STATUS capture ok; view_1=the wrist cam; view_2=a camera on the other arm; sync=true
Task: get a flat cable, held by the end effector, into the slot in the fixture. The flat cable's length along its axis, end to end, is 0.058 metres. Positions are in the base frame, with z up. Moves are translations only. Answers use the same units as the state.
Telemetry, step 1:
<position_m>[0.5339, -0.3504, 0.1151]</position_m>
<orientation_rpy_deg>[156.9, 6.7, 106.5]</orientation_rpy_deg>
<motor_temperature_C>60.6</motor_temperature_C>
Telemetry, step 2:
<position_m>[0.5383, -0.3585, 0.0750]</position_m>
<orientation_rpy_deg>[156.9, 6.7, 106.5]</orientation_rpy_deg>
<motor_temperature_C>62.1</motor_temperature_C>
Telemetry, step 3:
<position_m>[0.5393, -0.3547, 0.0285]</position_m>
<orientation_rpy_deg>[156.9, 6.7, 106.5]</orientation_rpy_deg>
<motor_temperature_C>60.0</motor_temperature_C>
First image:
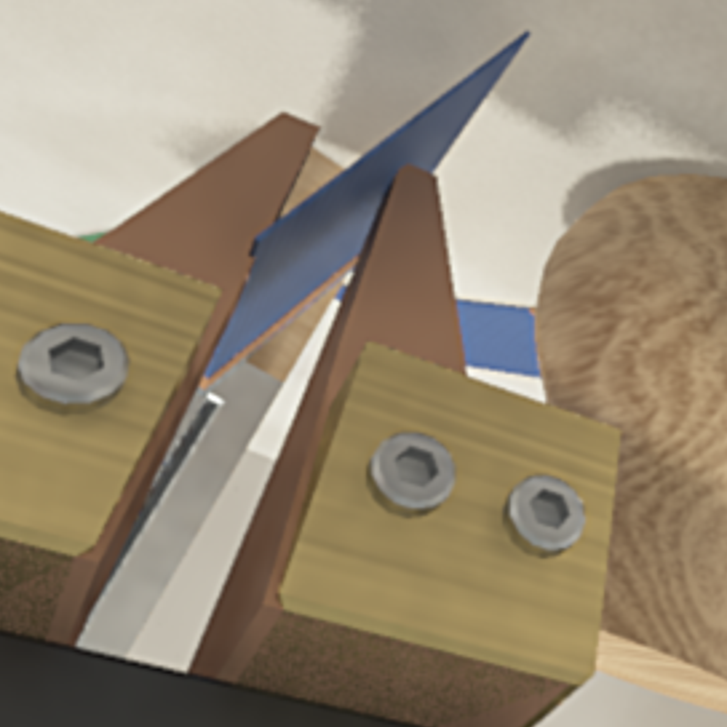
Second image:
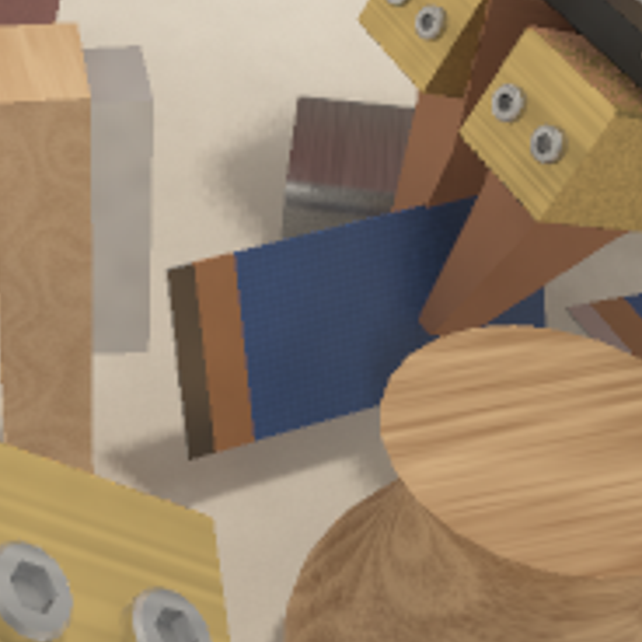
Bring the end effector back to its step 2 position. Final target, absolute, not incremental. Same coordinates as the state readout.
[0.5383, -0.3585, 0.0750]
